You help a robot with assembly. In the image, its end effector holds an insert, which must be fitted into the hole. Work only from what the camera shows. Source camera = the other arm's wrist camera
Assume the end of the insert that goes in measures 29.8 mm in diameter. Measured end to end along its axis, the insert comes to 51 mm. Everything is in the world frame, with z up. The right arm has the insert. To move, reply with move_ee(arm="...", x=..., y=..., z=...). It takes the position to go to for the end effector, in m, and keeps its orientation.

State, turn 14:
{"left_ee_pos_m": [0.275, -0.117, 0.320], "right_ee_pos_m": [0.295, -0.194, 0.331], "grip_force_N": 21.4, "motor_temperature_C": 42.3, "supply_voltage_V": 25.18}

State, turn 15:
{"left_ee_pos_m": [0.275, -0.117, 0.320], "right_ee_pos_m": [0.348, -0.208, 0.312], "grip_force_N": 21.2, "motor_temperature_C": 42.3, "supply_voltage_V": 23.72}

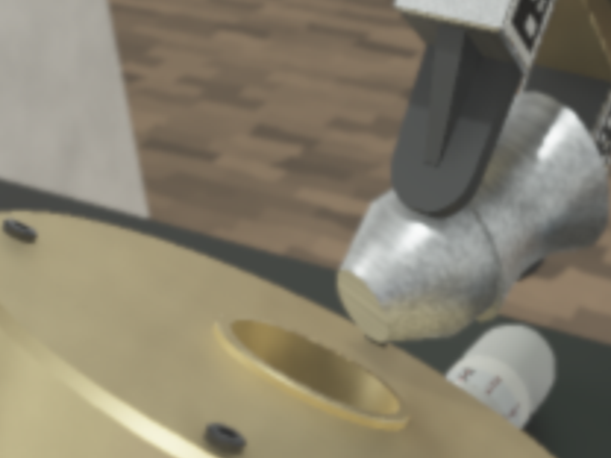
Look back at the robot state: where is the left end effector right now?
[0.275, -0.117, 0.320]

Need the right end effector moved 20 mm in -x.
move_ee(arm="right", x=0.328, y=-0.208, z=0.312)
